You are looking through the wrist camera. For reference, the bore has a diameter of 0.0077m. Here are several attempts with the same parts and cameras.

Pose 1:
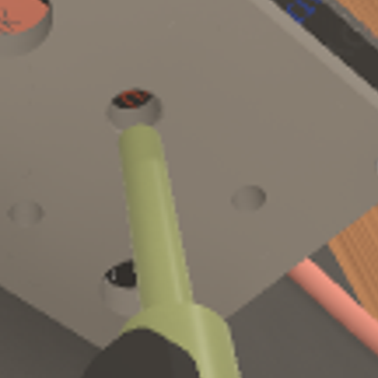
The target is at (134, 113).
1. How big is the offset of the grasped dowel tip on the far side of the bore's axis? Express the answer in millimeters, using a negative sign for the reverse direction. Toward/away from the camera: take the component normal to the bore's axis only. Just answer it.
0.0
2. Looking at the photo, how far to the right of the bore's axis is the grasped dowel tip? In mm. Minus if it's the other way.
0.0
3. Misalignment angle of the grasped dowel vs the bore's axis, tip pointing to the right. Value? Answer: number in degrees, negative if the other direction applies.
0
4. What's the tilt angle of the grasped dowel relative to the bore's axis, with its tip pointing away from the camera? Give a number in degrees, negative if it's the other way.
0
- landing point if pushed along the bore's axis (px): (134, 113)

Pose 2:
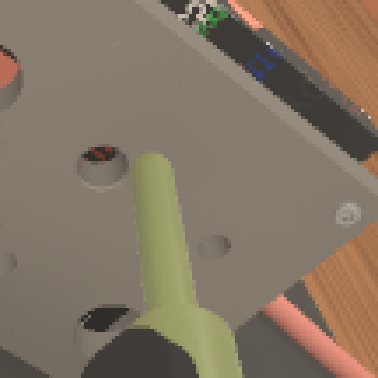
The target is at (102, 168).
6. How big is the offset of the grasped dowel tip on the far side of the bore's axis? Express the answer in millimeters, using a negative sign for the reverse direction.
-4.5
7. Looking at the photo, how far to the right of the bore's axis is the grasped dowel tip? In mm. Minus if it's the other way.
7.0
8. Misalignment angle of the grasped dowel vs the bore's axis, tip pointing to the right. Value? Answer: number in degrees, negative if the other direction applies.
2
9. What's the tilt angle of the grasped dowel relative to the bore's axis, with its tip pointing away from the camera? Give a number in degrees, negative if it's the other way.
5
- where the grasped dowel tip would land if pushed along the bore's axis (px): (143, 136)

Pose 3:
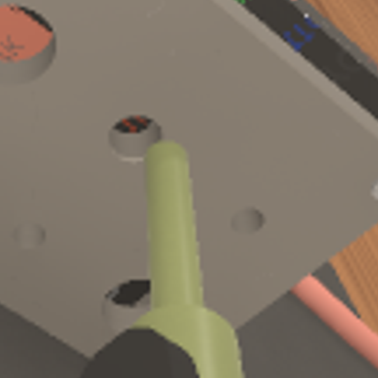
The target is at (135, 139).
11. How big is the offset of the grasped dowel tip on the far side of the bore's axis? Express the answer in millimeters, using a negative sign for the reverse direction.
-1.6
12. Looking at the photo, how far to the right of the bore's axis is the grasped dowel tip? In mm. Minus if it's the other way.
3.8
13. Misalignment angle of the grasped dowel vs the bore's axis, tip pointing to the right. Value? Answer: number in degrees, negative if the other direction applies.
4
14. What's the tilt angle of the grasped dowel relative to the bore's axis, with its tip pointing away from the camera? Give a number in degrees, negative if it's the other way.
4
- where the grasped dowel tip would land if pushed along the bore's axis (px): (159, 125)

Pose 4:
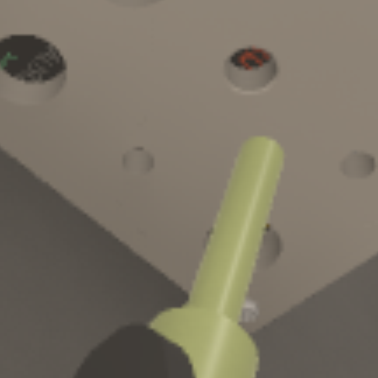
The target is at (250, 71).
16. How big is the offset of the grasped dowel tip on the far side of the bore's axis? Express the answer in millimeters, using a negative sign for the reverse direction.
2.5
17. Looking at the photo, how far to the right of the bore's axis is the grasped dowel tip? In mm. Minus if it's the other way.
0.6
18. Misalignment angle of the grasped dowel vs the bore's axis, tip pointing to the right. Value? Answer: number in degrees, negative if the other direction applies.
12
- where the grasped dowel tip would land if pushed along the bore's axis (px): (256, 84)

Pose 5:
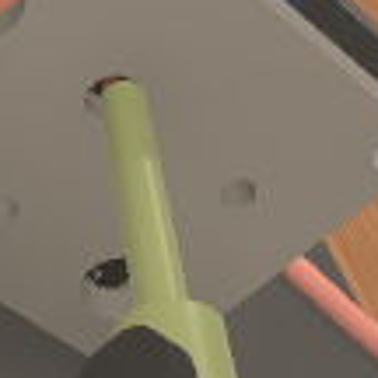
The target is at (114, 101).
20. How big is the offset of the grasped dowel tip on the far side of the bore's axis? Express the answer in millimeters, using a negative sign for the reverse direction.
-0.9
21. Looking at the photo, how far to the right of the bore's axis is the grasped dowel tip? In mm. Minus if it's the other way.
1.1
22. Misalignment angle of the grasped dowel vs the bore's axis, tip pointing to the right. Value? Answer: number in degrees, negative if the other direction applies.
-1
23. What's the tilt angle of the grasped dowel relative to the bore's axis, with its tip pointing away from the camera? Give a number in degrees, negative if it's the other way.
-10
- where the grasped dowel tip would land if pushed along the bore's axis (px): (122, 95)

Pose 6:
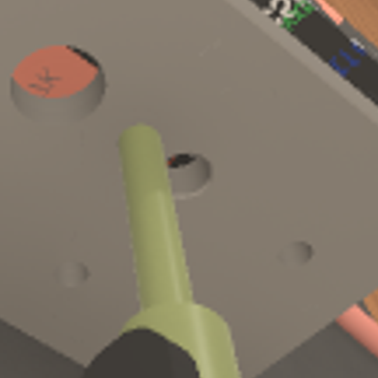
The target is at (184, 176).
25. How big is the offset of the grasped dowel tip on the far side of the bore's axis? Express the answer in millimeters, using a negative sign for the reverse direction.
-8.2
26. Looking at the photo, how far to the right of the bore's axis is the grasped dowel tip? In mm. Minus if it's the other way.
-5.1
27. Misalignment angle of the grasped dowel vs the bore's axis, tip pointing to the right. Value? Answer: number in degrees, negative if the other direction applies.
2
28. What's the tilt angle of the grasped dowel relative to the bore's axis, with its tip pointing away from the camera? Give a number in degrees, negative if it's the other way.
2
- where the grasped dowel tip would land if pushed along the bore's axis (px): (139, 141)

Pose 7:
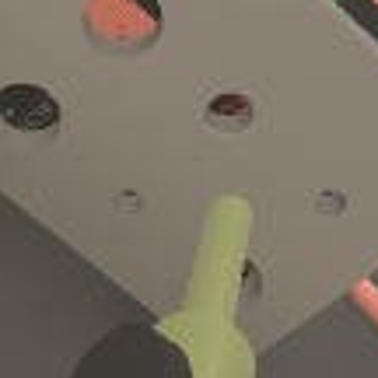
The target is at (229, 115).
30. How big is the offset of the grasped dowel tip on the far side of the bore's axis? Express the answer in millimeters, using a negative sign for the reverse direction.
1.2
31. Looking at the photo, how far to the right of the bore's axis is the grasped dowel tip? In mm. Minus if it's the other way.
-1.5
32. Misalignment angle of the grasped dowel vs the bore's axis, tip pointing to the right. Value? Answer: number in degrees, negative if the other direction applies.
7
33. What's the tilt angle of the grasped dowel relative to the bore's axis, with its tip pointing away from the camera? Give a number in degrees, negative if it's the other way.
9
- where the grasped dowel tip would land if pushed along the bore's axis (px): (221, 122)

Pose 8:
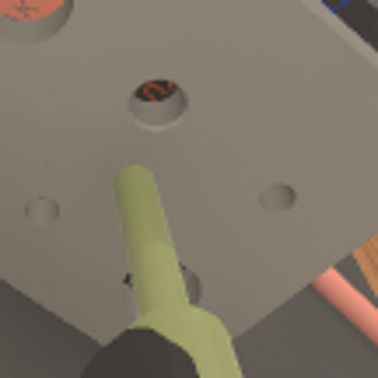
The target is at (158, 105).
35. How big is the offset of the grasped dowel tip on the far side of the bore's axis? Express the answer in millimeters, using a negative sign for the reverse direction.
11.5
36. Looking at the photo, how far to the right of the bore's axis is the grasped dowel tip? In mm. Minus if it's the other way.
-5.1
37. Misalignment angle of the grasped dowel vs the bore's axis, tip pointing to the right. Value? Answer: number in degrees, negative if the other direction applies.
-3
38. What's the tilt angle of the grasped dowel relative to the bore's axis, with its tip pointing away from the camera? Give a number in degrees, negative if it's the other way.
7
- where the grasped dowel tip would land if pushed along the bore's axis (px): (132, 175)
